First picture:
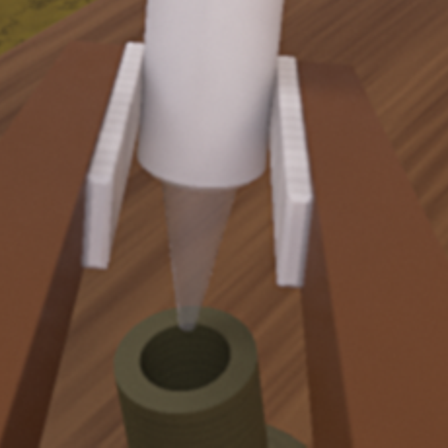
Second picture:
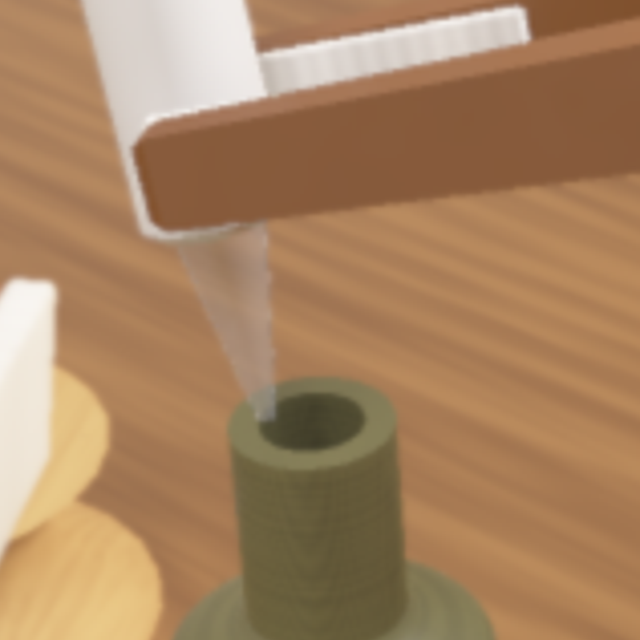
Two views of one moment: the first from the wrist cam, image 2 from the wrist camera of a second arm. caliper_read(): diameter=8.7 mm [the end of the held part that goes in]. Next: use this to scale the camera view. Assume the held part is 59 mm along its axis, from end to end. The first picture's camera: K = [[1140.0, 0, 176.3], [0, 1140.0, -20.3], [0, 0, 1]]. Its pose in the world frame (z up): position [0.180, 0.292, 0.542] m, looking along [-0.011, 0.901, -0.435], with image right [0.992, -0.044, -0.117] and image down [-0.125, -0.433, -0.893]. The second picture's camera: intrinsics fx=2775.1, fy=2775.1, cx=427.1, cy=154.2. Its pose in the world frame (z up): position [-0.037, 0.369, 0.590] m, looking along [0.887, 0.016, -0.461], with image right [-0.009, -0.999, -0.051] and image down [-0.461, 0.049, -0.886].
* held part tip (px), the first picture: (187, 326)
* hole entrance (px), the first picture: (185, 356)
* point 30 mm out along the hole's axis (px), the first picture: (149, 119)
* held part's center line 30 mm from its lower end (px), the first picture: (209, 69)
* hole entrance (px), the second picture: (312, 421)
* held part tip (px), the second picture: (266, 417)
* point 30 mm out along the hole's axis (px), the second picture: (287, 127)
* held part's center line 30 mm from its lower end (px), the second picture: (189, 106)
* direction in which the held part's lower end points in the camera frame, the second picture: [0.21, 0.94, 0.27]
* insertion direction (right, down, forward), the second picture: [0.05, 0.89, 0.46]
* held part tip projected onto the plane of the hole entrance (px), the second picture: (266, 420)
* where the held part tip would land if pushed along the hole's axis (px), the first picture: (187, 328)

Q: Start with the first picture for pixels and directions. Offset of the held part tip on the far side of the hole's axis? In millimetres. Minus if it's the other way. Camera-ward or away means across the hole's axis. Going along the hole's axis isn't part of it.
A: 4

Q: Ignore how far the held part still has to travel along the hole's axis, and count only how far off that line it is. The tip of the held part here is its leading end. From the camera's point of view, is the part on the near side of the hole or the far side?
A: The far side.

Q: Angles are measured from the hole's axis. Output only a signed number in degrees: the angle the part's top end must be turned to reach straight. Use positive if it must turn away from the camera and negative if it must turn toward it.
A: -9

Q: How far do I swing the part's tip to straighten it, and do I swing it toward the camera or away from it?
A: 9°, away from the camera

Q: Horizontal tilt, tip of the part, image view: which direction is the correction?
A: Right

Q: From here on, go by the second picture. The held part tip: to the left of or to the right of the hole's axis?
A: left

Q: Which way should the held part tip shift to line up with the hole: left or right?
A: right
